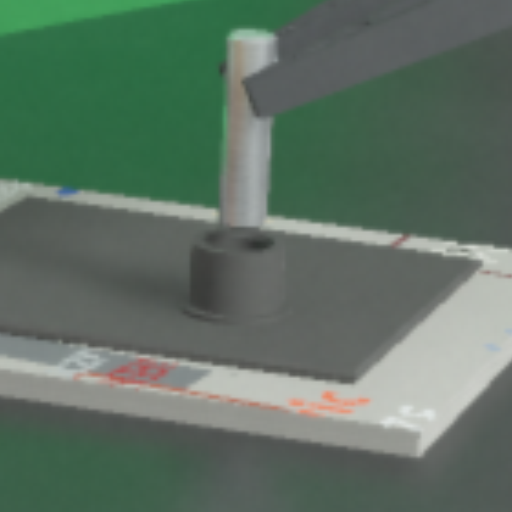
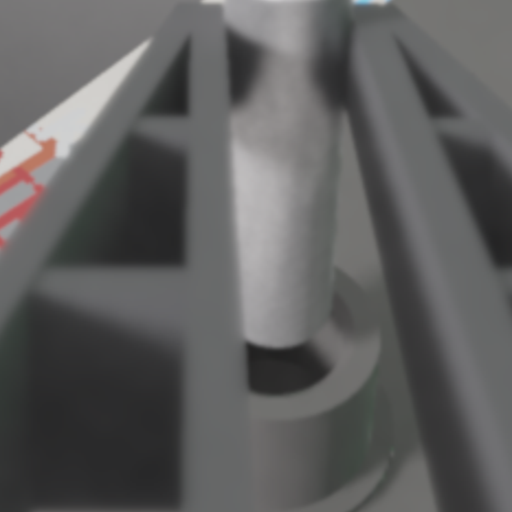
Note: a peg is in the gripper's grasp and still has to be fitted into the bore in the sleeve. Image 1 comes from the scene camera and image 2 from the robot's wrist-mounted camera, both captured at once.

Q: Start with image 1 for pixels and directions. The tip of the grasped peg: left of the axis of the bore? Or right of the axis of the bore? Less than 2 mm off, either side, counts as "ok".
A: ok
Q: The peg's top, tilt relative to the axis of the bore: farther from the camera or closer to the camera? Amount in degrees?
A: 0 degrees
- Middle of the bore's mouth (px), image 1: [238, 241]
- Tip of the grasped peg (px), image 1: [241, 223]
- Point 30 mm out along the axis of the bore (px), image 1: [246, 90]
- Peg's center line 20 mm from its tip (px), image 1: [247, 122]
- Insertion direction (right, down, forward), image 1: [-0.09, 0.97, 0.23]
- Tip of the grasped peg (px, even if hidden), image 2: [275, 306]
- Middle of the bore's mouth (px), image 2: [274, 329]
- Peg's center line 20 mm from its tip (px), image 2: [283, 131]
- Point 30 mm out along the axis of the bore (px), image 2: [285, 63]
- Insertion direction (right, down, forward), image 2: [0.00, 0.81, 0.59]
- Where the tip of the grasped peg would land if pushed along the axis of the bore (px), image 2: [274, 334]
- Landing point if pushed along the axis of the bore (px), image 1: [241, 241]
